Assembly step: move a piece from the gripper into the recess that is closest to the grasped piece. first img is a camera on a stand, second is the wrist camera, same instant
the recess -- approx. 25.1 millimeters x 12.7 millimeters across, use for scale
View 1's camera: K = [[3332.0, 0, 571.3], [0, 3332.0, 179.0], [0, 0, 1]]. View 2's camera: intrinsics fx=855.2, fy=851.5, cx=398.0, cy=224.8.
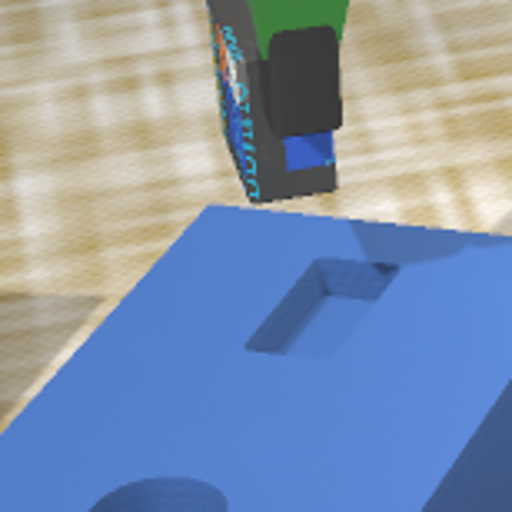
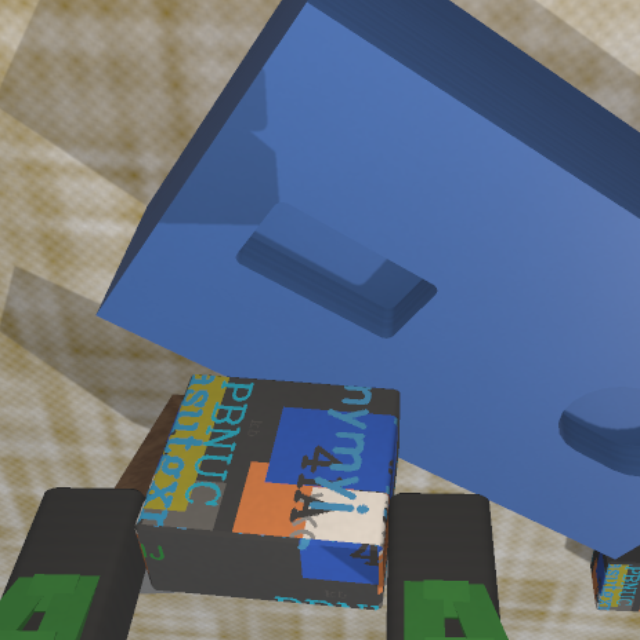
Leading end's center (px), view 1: (279, 161)
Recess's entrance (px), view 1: (323, 307)
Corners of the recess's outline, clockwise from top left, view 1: (317, 256), (404, 265), (330, 361), (240, 349)
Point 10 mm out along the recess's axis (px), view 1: (315, 240)
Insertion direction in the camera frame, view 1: [0.08, 0.88, 0.47]
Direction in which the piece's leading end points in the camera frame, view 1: [0.06, 0.90, 0.43]
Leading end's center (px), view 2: (297, 413)
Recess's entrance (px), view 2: (337, 274)
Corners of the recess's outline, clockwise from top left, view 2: (279, 198), (441, 289), (388, 341), (232, 259)
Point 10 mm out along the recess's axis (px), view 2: (328, 327)
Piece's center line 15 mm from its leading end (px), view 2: (271, 526)
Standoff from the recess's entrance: 21.1 mm
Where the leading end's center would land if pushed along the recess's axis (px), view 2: (320, 290)
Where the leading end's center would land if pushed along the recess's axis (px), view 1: (298, 302)
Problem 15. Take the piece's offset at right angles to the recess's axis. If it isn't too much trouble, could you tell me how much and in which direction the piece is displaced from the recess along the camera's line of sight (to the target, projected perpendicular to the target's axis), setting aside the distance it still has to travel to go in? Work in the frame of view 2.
3.4 mm away from the camera
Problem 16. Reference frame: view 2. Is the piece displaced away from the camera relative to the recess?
Yes
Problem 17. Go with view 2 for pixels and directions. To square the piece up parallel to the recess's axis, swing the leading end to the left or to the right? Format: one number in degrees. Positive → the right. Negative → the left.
-2.2
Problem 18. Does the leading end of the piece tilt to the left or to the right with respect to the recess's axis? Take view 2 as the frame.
Right
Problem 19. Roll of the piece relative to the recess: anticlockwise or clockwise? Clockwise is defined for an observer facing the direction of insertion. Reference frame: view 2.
Anticlockwise
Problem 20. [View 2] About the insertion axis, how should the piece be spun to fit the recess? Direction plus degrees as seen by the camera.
CW 34.1°
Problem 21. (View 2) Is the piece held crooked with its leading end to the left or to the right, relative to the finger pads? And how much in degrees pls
4.5° right
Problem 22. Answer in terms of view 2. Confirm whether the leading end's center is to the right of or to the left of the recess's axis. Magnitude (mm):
1.9 mm left
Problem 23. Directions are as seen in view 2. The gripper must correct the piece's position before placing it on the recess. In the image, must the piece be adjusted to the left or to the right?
To the right
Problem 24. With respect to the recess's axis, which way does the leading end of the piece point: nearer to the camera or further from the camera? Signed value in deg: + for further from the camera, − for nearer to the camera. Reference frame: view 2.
+0.9
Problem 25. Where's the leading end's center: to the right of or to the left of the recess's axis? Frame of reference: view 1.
Left
